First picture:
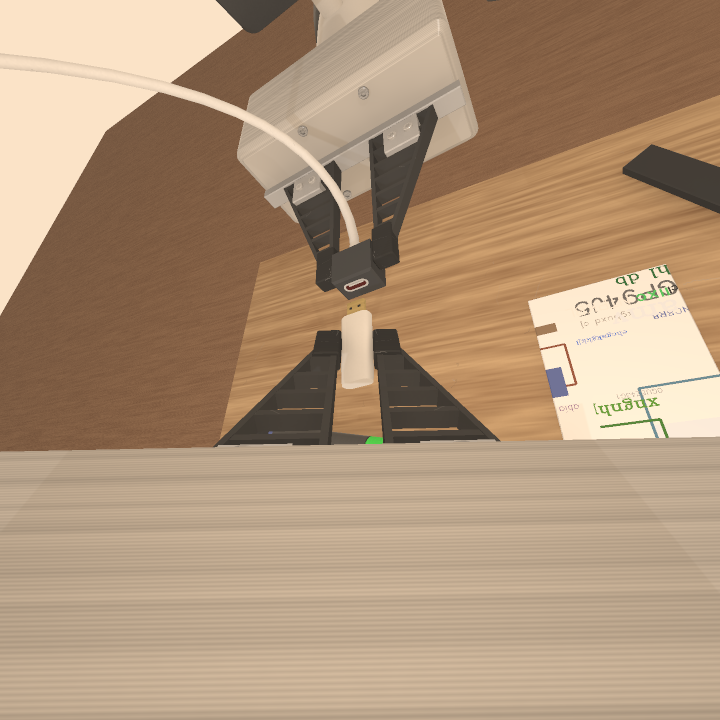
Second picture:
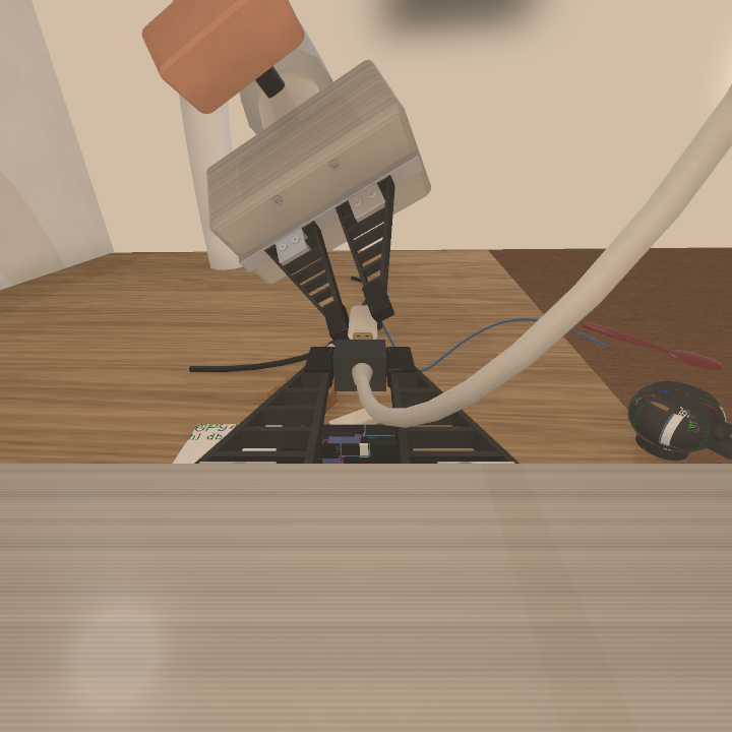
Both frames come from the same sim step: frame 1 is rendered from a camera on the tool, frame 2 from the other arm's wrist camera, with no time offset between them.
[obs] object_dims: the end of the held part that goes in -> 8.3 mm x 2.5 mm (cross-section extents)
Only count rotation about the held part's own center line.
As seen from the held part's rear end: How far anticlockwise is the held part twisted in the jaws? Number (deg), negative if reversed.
29
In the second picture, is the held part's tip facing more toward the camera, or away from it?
Toward
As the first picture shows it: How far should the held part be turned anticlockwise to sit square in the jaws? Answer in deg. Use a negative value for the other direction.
-29
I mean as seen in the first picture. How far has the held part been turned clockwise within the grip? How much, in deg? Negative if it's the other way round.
-29
